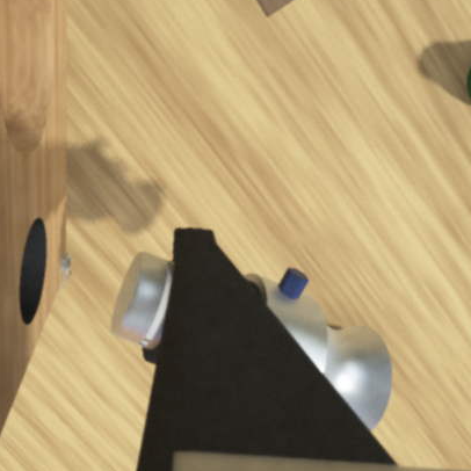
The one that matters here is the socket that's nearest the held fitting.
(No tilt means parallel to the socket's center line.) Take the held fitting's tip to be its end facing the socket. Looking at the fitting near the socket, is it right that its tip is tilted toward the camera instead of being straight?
Yes
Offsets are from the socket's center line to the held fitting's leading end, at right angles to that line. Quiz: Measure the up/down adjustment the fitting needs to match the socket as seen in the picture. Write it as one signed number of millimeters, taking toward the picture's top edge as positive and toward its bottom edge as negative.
+3.6 mm
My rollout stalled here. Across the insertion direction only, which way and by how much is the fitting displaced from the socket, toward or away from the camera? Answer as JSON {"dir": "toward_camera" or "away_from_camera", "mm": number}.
{"dir": "away_from_camera", "mm": 9.3}
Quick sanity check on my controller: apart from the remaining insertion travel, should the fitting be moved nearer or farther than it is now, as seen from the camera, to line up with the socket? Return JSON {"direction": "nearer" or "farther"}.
{"direction": "nearer"}
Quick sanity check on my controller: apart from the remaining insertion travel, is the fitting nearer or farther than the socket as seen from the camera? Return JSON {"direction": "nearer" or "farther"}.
{"direction": "farther"}
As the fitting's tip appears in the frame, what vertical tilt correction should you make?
Tip tilted down
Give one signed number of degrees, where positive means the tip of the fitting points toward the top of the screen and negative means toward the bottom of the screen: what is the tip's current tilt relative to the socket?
17
